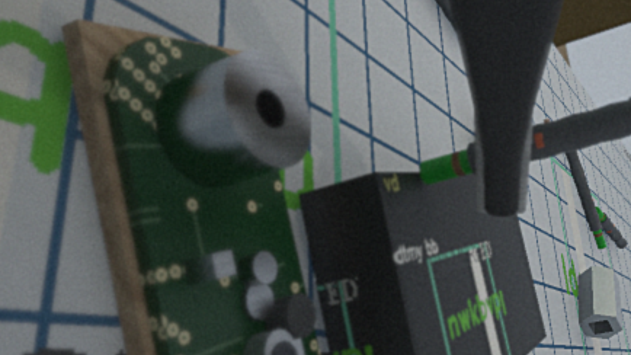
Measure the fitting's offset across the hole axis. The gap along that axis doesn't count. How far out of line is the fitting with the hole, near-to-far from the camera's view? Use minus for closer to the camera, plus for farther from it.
+42.9 mm

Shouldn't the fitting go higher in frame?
Yes

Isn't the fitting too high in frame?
No

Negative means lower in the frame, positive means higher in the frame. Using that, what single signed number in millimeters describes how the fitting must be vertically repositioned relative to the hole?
+19.9 mm
